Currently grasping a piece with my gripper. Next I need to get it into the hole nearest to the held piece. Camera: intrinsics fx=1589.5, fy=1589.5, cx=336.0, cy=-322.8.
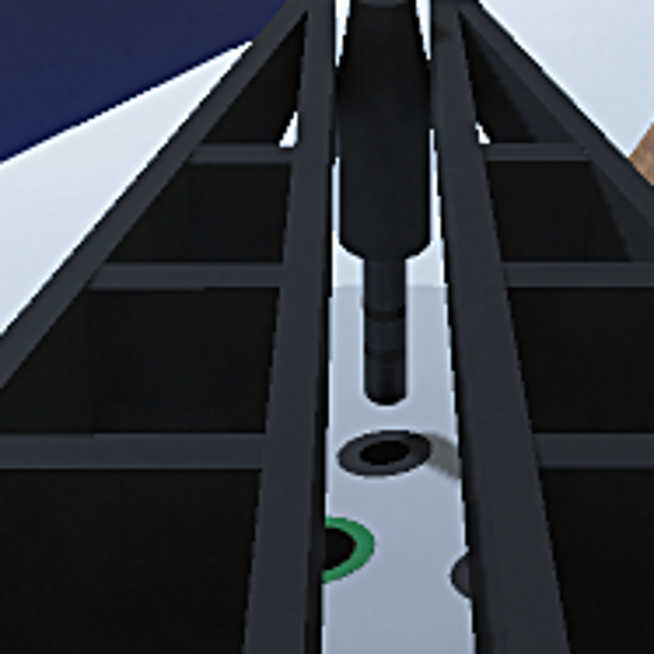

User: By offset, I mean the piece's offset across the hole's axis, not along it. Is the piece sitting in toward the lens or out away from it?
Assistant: out
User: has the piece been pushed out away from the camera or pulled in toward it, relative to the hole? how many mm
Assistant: pushed out away from the camera, 4.5 mm
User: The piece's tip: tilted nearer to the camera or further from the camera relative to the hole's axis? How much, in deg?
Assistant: 12.9° further
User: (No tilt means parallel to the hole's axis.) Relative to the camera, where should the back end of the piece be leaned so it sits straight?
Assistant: Away from the camera
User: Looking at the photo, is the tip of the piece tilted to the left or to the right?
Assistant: To the left.
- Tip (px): (386, 396)
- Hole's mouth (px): (384, 453)
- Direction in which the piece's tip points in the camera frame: [0.01, 0.98, 0.20]
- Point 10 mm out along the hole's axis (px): (369, 322)
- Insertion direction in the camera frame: [0.11, 0.99, -0.02]
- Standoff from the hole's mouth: 2.3 mm
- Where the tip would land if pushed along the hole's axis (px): (389, 425)
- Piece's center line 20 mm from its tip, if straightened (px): (357, 144)
